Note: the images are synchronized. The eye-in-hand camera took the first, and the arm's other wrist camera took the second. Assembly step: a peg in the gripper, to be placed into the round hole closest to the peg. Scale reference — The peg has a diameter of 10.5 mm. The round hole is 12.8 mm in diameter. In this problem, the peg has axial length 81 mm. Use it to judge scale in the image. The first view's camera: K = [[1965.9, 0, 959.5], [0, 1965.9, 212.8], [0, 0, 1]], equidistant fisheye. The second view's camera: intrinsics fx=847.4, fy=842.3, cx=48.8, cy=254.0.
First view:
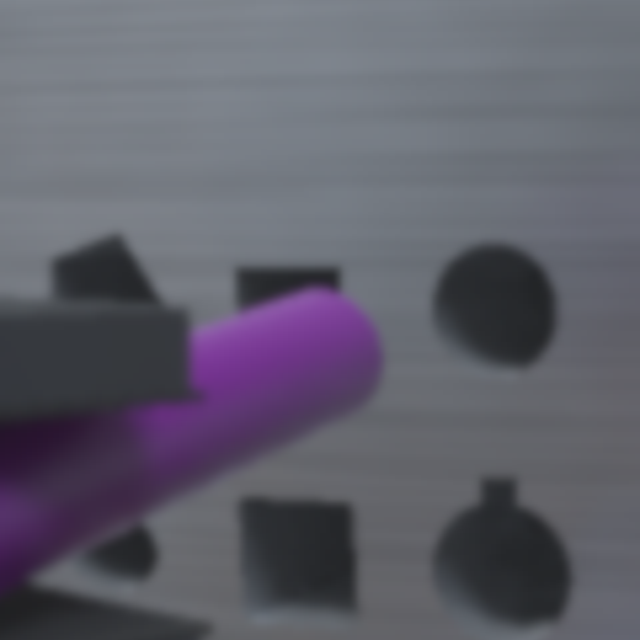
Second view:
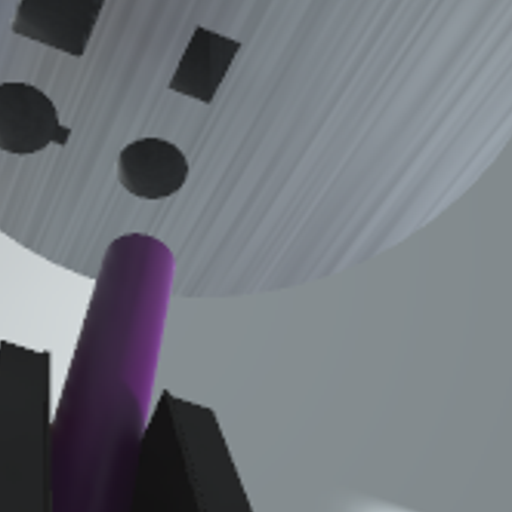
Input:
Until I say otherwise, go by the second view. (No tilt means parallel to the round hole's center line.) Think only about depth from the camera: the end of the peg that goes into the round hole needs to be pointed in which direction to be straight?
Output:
Toward the camera
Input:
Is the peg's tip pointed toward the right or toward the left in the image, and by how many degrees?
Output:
Toward the right, 4°
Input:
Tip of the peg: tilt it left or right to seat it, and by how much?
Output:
Left by 4°
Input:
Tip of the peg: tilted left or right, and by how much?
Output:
Right by 4°
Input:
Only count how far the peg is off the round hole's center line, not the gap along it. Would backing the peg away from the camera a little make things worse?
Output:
No
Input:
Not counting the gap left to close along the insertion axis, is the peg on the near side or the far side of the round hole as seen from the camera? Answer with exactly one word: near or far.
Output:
near
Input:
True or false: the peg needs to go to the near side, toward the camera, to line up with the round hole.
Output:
False
